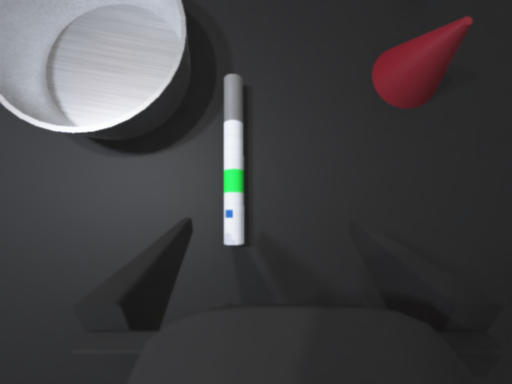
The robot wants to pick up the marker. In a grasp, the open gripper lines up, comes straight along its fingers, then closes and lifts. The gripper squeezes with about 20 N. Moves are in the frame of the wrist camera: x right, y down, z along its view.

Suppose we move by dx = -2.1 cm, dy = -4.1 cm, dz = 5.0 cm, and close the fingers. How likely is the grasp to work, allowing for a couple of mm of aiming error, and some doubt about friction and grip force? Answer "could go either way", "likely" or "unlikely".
likely

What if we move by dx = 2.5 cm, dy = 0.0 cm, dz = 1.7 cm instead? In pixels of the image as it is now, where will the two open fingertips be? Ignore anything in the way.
(237, 220) and (375, 221)

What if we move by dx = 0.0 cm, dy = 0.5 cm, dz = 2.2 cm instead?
(201, 226) and (335, 227)

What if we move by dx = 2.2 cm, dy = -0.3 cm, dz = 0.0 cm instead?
(229, 220) and (386, 221)

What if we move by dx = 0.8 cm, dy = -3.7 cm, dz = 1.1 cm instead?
(209, 164) and (354, 165)
